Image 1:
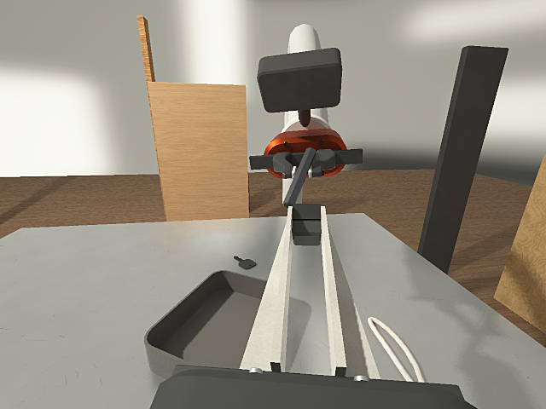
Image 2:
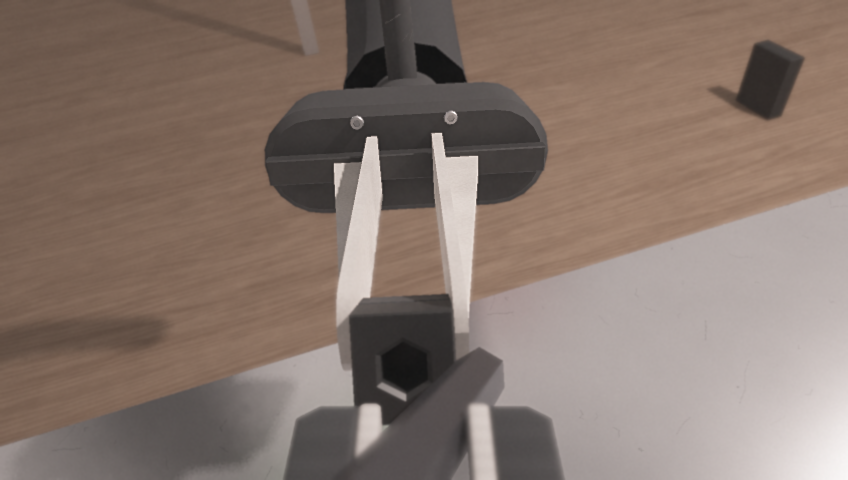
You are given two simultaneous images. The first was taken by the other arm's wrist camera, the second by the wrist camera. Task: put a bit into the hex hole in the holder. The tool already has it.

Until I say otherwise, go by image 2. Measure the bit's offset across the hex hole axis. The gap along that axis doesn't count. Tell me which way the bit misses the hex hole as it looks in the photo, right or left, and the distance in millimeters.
Right, 13.8 millimeters
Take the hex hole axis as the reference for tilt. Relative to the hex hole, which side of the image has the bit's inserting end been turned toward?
Right
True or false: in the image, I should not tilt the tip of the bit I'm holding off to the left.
False
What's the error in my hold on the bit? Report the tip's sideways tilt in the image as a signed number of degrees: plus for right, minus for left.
18.3°
